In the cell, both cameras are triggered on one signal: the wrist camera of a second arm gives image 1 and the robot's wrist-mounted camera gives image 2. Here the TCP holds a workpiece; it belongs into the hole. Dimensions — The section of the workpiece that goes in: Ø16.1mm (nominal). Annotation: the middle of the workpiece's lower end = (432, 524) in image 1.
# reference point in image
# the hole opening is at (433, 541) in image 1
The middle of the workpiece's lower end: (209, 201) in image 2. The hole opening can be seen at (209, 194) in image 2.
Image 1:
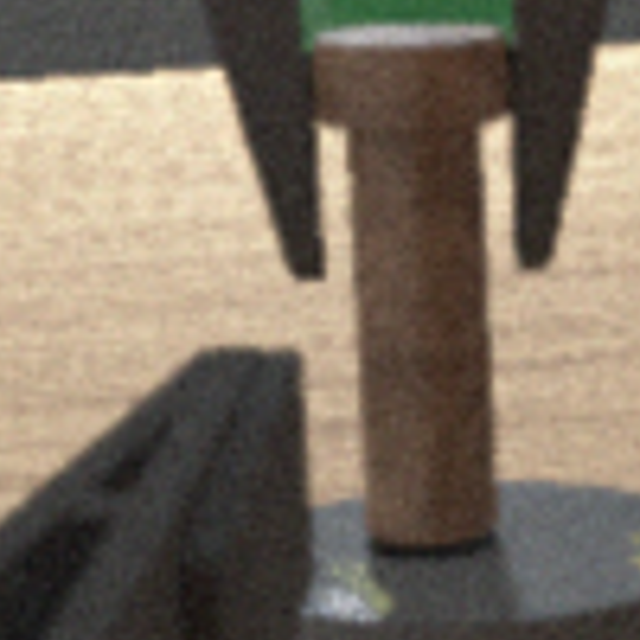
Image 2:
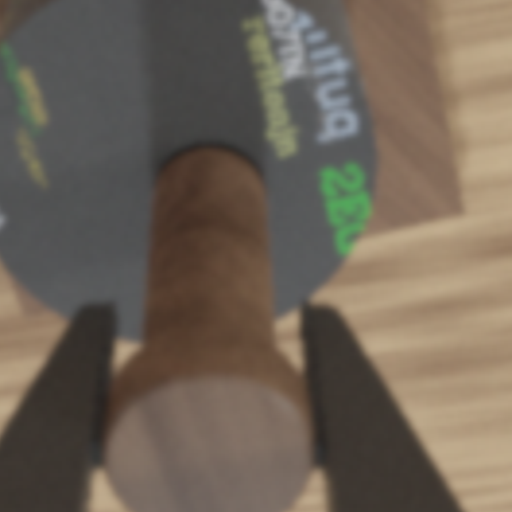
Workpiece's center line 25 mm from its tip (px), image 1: (423, 323)
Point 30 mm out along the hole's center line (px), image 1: (421, 300)
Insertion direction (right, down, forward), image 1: [0.02, 0.97, 0.24]
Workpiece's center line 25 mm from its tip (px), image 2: (208, 292)
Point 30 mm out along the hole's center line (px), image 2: (209, 305)
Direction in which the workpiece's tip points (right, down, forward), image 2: [0.00, -0.55, 0.84]
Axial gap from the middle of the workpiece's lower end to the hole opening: 2.1 mm
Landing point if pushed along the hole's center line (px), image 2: (209, 194)
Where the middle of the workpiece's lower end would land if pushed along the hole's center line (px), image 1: (433, 541)
